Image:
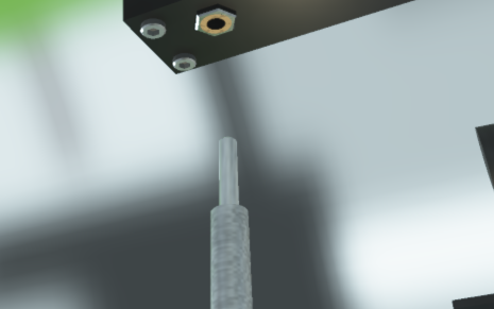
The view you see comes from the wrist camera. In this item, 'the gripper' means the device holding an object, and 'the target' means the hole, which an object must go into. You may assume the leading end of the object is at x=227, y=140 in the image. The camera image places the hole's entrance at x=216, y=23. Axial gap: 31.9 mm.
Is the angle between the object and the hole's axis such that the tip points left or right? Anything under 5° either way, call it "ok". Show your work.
Tip at x=227, y=140
30 mm back along its center line: x=230, y=269
If it were straight, that would be at x=239, y=276
The difference has a component of 8.2 px left
At about 5.15 px/mm, that's 8.2 / 5.15 = 1.6 mm
Its back end leans asin(1.6 / 30) = 3° that way, so its tip points right
Final answer: ok
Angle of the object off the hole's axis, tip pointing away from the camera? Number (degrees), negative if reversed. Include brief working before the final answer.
Tip at x=227, y=140
30 mm back along its center line: x=230, y=269
If it were straight, that would be at x=239, y=276
The difference has a component of 6.0 px towards the camera
At about 1.39 px/mm, that's 6.0 / 1.39 = 4.3 mm
Its back end leans asin(4.3 / 30) = 8° that way, so its tip points away from the camera
Final answer: 8
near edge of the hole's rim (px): x=215, y=18
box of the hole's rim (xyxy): [206, 17, 225, 29]
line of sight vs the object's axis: 55°
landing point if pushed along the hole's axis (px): x=217, y=24
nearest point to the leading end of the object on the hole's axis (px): x=226, y=139
